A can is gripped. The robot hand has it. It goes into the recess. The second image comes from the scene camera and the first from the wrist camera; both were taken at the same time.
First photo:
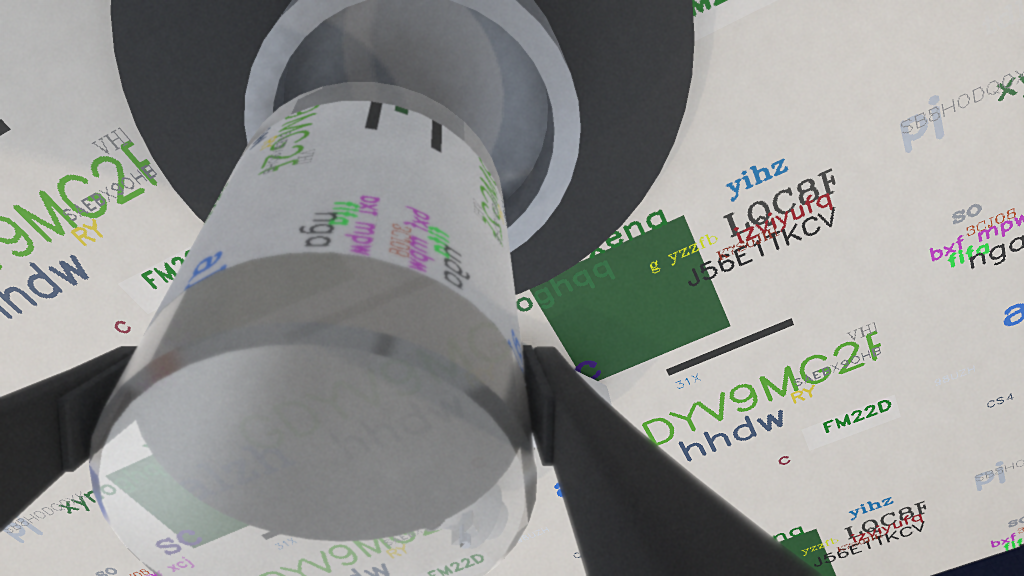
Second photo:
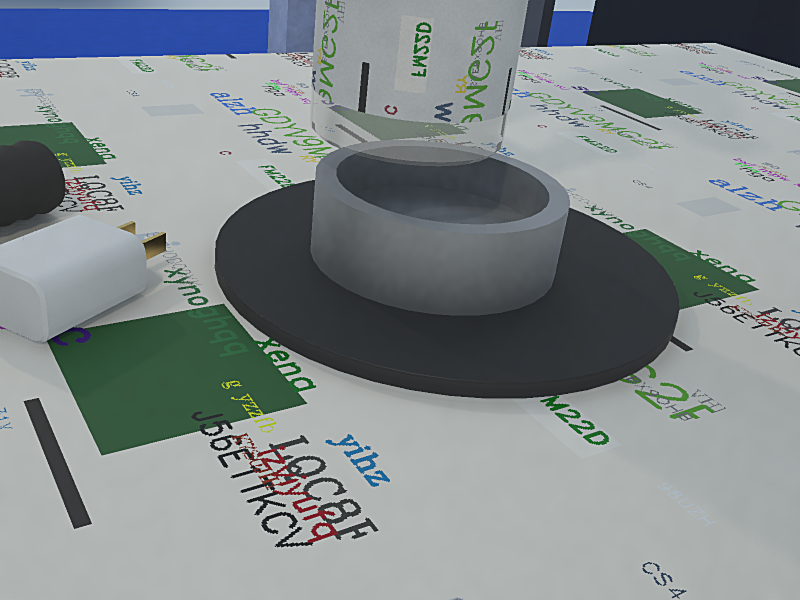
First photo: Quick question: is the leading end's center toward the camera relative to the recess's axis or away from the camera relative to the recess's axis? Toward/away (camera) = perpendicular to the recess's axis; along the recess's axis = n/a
Away
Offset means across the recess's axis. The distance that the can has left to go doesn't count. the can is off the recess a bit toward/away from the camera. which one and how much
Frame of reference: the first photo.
away, 14.6 mm
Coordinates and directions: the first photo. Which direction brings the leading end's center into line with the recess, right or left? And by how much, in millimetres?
Right, 8.2 mm
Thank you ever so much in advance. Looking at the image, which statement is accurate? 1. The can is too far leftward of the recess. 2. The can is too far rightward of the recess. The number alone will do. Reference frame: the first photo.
1
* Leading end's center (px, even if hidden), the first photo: [373, 206]
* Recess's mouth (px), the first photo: [415, 139]
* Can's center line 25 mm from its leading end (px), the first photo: [363, 258]
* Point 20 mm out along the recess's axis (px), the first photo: [412, 174]
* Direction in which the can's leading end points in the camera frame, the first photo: [-0.07, -0.56, 0.83]
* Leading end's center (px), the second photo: [406, 134]
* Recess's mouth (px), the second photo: [443, 181]
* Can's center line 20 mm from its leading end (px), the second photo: [413, 74]
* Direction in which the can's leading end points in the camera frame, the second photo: [-0.11, 0.88, 0.47]
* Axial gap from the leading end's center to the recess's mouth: 11.4 mm
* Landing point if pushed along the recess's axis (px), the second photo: [402, 166]
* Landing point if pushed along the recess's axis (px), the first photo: [376, 185]
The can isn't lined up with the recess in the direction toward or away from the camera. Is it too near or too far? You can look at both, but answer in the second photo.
Too far
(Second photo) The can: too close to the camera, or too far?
Too far
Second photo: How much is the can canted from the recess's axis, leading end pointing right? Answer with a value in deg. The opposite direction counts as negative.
0
